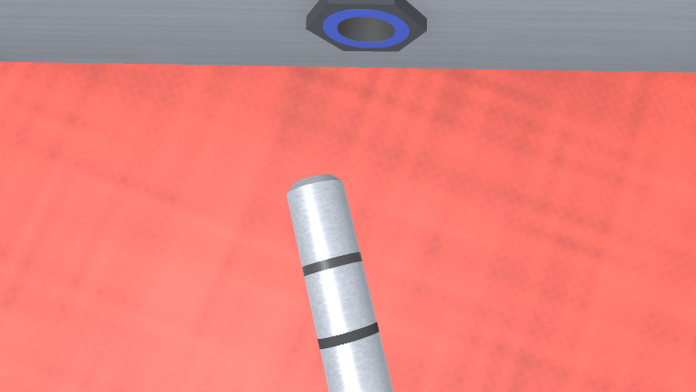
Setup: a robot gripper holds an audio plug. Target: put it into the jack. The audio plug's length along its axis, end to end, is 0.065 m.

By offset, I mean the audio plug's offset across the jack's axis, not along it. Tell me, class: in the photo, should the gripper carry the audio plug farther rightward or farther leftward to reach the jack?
It should carry it farther rightward.
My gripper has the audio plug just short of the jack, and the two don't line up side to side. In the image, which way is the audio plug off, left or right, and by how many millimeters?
Left, 5.2 mm
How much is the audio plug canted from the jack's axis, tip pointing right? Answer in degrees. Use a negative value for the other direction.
-15
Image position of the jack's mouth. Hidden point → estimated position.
(366, 30)
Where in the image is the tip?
(313, 180)
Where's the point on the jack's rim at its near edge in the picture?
(368, 16)
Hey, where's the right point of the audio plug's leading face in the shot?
(333, 175)
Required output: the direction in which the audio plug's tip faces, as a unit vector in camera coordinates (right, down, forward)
[-0.26, -0.95, 0.20]
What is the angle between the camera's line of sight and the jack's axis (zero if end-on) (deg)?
64°
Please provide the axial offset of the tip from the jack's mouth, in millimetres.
18.2 mm
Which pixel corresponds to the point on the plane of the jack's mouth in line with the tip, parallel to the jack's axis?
(321, 29)
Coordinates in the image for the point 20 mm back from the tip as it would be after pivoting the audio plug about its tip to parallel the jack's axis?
(303, 371)
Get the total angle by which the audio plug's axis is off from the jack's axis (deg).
16°
